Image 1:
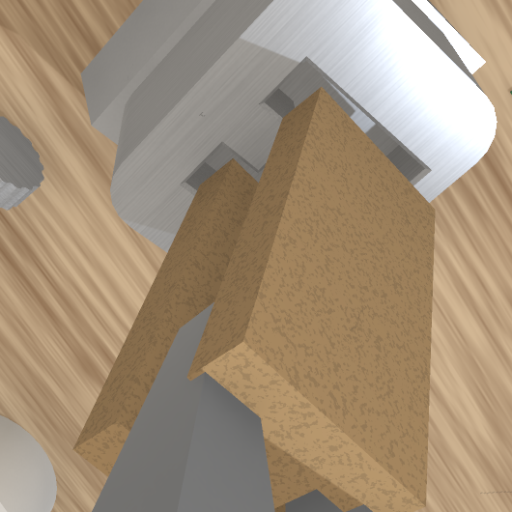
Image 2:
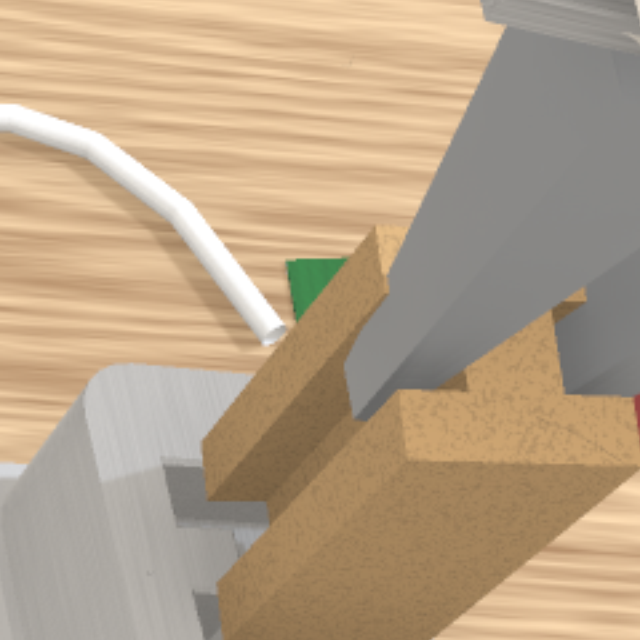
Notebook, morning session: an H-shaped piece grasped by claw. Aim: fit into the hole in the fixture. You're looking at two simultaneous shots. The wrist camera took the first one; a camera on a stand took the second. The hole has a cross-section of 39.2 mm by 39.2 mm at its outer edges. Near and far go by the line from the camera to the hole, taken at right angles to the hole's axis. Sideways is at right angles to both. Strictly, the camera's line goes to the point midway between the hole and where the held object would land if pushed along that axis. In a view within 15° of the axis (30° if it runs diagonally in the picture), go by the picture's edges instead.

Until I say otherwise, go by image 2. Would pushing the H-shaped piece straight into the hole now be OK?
Not yet. Tilt the H-shaped piece's back end 14 degrees farther from the camera, pivoting on its leading end. Roll it 2 degrees counterclockwise, as seen from its back end. Move the H-shaped piece 1.3 mm left and 1.4 mm closer to the camera. Then guide it straight in.
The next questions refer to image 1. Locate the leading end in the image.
[315, 196]
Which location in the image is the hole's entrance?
[305, 177]
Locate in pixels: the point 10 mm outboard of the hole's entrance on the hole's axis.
[310, 199]
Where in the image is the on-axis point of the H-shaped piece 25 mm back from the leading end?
[298, 260]
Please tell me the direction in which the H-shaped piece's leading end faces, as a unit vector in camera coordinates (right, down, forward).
[0.20, -0.58, 0.79]
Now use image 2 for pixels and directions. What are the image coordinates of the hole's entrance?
[285, 562]
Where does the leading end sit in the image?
[312, 543]
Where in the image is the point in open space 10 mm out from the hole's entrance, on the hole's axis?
[312, 532]
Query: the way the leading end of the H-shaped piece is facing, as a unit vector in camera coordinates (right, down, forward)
[-0.24, 0.31, 0.92]
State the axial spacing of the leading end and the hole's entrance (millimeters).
6.6
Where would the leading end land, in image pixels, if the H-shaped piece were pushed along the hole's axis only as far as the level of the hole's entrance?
[294, 562]
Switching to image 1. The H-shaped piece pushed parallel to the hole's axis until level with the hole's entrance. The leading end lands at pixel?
[311, 182]
